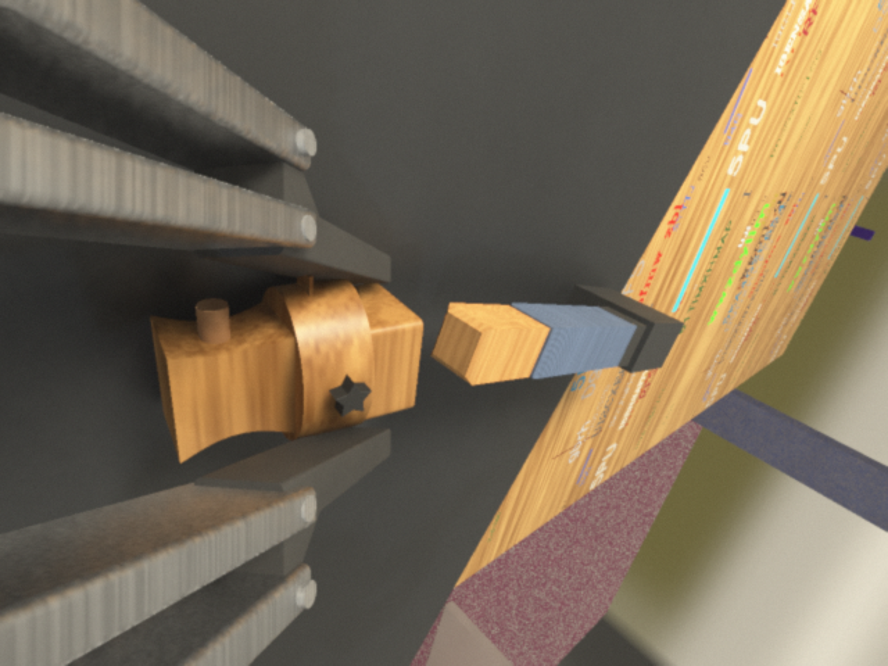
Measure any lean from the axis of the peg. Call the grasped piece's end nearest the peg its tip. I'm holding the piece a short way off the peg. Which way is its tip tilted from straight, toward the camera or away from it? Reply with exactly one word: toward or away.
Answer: toward

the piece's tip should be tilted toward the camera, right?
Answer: no

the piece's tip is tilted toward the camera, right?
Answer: yes

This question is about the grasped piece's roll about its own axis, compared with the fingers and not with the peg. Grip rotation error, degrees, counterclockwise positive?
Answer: -26.7°

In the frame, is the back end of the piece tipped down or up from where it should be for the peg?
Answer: down

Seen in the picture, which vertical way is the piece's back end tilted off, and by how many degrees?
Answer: Down, 7.8°

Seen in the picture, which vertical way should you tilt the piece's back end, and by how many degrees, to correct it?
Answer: Up, 7.8°

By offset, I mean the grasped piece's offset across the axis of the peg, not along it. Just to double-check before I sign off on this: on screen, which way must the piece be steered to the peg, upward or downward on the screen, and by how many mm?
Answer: Downward, 0.8 mm

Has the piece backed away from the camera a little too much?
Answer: Yes
